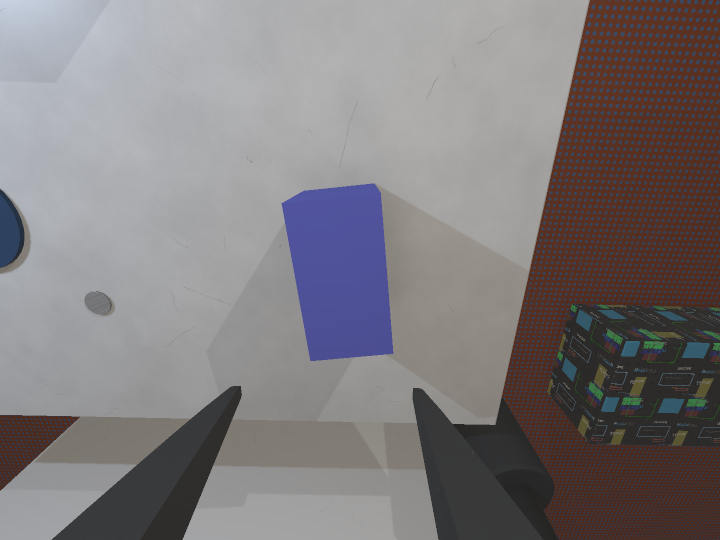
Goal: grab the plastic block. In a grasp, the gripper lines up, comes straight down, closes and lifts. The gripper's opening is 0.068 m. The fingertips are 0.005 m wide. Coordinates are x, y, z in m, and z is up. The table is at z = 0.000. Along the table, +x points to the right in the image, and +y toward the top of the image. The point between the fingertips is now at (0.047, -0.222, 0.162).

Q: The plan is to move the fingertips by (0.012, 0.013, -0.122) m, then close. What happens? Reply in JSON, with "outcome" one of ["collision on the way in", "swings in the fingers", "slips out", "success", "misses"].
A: {"outcome": "collision on the way in"}

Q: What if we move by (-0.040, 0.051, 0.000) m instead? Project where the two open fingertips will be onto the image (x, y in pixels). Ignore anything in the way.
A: (106, 270) and (305, 273)

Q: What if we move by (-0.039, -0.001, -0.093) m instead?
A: (232, 295) and (332, 297)

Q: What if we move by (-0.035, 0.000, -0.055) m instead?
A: (213, 322) and (334, 324)

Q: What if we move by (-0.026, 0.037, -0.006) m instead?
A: (166, 298) and (347, 301)
